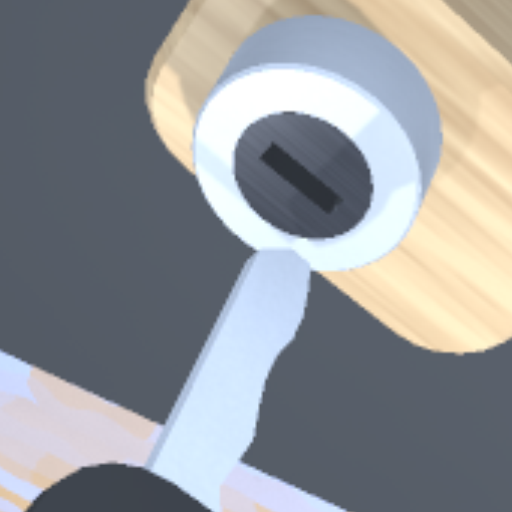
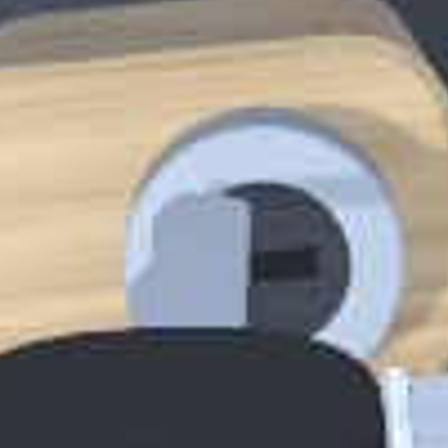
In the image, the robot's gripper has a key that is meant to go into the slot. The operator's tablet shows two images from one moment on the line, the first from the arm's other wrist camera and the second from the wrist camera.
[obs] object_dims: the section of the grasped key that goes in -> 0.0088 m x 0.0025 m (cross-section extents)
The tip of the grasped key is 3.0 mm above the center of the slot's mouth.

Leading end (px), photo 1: (294, 262)
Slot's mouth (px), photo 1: (301, 178)
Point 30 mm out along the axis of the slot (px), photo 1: (189, 396)
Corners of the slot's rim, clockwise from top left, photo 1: (273, 141), (344, 199), (328, 214), (259, 158)
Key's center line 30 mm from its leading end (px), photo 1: (191, 482)
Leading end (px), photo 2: (196, 207)
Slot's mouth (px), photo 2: (263, 267)
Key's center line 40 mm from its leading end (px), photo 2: (160, 405)
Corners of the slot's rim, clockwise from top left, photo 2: (208, 256), (315, 245), (318, 277), (211, 288)
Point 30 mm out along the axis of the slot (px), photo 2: (267, 412)
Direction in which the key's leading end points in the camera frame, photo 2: [0.00, -0.14, 0.99]
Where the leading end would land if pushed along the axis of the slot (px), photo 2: (197, 197)
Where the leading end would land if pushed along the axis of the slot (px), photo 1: (303, 243)
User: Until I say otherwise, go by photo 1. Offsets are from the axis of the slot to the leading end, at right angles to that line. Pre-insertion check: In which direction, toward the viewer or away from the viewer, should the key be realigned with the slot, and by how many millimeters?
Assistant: Toward the viewer, 7.5 mm
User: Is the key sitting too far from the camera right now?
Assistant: Yes
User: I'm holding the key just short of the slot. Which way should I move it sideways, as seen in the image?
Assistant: Left.
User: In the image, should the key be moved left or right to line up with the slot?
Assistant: Left
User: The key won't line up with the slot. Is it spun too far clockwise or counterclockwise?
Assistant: It's spun 4° too far clockwise.
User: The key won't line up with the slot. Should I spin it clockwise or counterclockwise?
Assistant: Spin it 4° counterclockwise.
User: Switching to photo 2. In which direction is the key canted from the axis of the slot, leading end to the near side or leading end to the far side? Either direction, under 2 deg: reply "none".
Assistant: none
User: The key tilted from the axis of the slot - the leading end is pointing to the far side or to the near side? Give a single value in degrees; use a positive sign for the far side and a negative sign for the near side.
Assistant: 0
